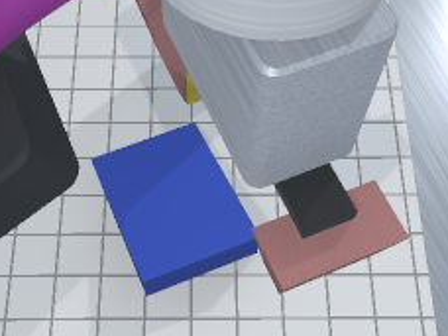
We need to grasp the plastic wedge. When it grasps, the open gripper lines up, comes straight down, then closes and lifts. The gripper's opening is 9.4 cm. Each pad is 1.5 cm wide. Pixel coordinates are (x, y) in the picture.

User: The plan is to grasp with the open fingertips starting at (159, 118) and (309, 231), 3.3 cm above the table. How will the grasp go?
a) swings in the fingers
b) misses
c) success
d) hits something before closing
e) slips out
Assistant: b
